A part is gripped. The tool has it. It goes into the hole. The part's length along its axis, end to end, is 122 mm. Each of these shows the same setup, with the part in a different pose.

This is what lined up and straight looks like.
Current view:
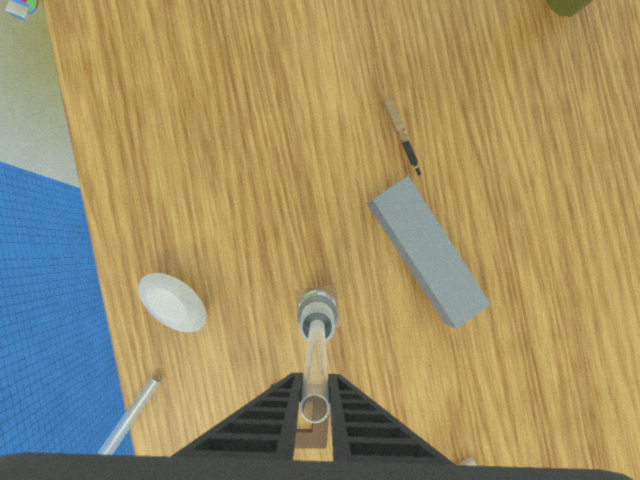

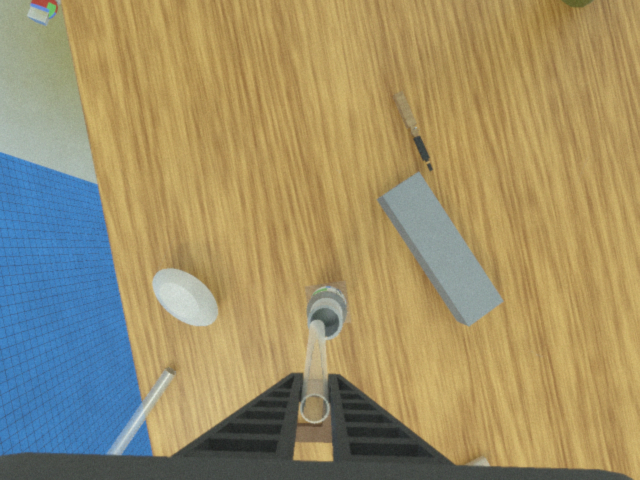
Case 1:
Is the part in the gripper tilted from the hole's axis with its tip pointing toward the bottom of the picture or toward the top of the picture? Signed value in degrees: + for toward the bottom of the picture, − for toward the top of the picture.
1

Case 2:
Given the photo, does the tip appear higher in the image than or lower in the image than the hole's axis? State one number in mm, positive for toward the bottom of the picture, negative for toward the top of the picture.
2.5

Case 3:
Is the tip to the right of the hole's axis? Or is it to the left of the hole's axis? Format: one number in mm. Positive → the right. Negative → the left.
-5.1

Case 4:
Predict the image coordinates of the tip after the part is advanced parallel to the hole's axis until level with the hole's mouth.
[317, 326]

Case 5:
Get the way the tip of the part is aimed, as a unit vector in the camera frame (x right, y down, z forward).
[0.00, 0.01, 1.00]

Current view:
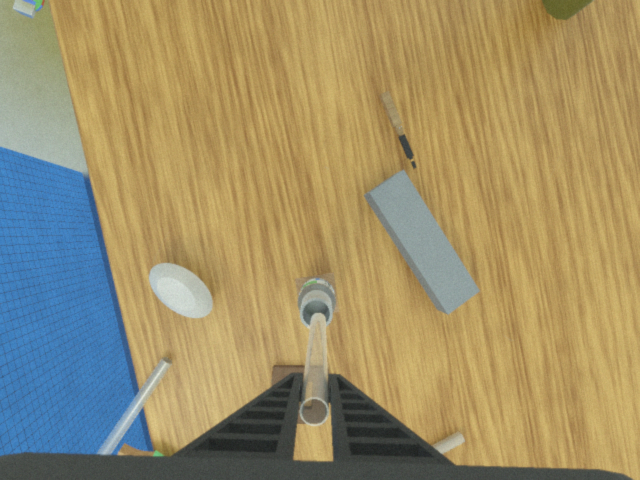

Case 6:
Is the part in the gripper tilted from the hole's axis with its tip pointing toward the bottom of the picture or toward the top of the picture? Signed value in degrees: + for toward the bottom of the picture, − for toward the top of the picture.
0

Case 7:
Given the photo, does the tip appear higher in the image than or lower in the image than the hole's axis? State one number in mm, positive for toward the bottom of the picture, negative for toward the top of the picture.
-0.7

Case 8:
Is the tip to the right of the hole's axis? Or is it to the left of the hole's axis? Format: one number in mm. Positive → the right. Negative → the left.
1.6

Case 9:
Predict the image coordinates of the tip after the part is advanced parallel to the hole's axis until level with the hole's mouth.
[318, 313]

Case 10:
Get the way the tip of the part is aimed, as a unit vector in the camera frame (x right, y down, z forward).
[0.01, -0.04, 1.00]

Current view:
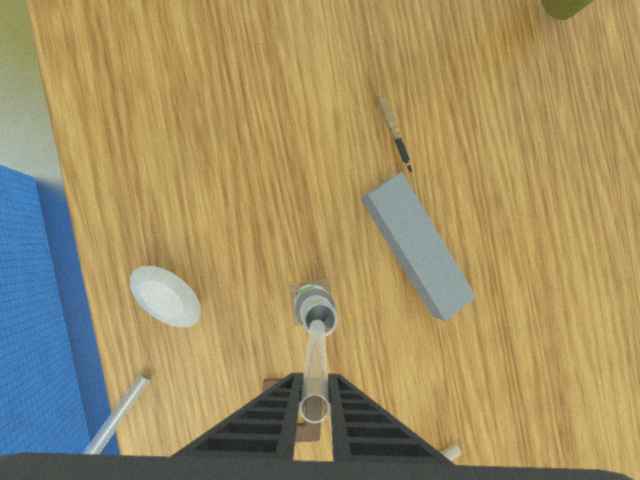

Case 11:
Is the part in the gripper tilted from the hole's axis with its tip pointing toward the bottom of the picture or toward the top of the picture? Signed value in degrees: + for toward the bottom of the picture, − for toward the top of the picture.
0

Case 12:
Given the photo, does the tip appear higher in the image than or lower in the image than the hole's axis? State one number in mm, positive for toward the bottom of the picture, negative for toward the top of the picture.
4.7

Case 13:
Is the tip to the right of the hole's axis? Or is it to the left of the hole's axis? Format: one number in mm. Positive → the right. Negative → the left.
-2.1

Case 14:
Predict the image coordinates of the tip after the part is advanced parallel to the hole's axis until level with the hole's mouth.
[317, 326]

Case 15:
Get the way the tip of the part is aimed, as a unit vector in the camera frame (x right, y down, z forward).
[0.00, 0.01, 1.00]

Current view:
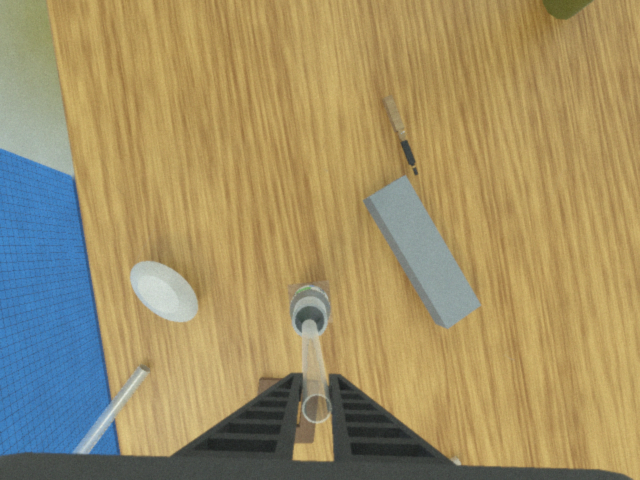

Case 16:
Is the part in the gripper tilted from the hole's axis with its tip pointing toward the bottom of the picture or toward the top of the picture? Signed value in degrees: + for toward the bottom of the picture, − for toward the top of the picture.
0

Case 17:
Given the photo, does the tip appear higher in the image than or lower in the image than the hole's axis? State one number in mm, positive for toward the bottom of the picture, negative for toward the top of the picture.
4.0

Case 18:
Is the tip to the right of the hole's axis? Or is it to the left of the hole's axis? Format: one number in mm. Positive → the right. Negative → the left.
-0.4

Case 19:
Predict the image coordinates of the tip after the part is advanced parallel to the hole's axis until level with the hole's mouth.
[309, 326]

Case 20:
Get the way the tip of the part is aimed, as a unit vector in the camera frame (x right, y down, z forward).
[-0.05, 0.01, 1.00]

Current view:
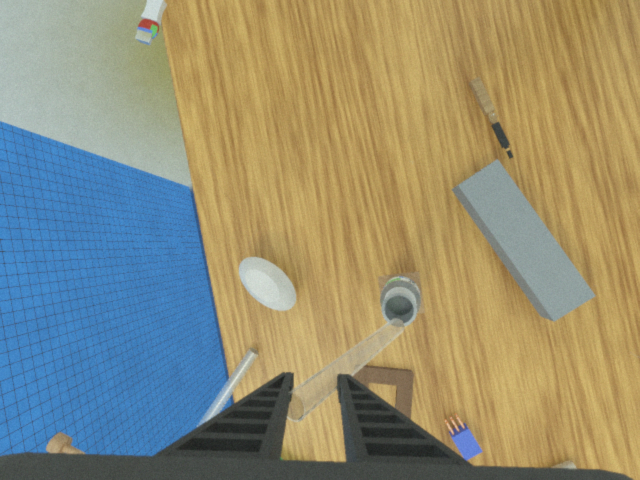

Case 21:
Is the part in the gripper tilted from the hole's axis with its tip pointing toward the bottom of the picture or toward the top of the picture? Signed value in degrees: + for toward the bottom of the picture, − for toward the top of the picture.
-1

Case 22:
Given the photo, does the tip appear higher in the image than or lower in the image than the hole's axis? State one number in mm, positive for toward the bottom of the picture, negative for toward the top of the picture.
6.4

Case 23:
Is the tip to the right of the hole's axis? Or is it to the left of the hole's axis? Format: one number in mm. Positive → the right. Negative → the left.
-0.8

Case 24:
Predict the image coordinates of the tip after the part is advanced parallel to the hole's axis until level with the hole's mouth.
[397, 319]

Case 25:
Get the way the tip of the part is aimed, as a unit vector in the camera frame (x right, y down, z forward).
[0.48, -0.03, 0.88]

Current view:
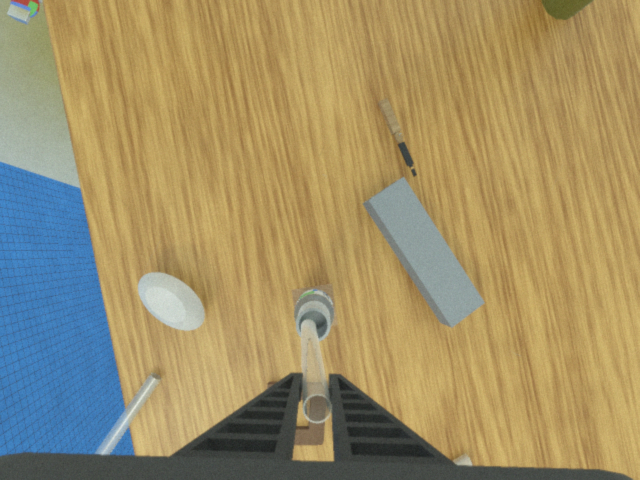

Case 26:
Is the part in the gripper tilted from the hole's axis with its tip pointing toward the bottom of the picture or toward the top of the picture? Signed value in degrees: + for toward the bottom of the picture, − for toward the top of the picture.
0

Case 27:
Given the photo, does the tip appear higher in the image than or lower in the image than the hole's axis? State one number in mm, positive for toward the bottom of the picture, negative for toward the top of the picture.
-0.1

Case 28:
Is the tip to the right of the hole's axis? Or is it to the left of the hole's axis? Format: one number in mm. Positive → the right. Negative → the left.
-3.2

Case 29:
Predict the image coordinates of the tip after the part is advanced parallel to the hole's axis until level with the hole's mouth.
[308, 325]

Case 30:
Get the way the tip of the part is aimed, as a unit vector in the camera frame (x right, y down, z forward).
[-0.06, 0.01, 1.00]

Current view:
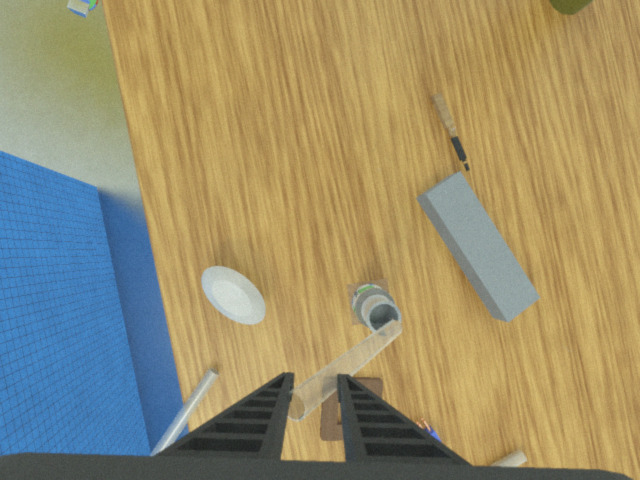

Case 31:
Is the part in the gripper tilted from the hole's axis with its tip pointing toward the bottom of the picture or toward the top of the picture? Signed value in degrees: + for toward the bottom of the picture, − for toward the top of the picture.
-1

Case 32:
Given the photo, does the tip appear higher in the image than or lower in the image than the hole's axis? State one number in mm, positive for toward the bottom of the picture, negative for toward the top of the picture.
2.9

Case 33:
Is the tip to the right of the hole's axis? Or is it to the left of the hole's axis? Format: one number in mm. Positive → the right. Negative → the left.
4.2

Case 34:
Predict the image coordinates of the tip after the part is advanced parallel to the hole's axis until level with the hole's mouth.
[390, 322]

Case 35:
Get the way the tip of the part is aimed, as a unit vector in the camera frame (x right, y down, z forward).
[0.47, -0.01, 0.88]
